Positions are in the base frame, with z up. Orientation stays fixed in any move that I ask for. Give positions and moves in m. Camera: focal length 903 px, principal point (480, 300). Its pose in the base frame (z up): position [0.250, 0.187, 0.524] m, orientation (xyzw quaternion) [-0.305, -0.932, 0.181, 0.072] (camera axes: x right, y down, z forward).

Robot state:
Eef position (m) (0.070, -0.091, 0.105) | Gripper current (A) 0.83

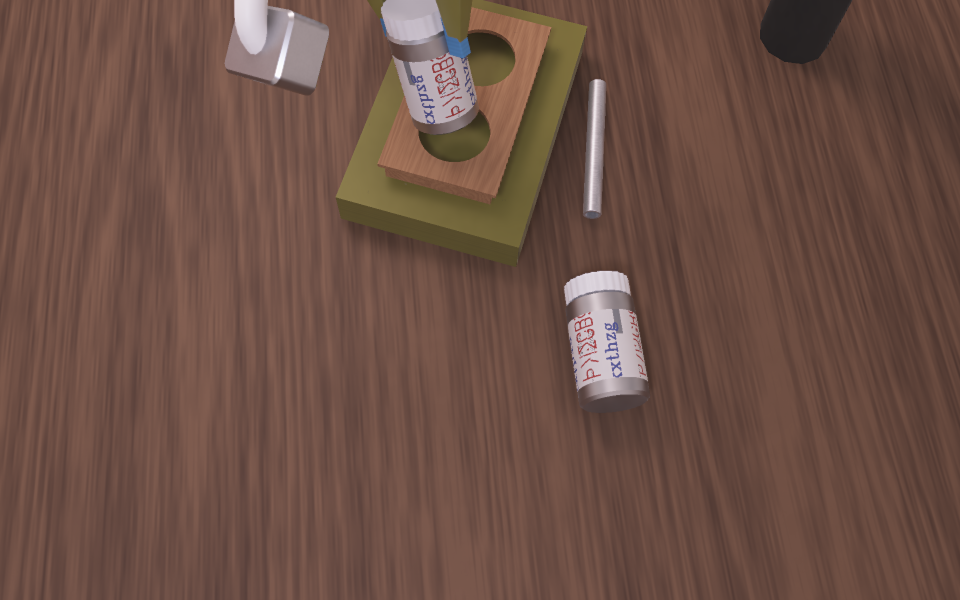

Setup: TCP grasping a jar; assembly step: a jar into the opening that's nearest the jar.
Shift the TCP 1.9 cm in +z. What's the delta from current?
(0.000, 0.000, 0.019)

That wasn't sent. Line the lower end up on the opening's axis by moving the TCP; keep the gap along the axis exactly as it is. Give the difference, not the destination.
(-0.004, 0.003, 0.000)
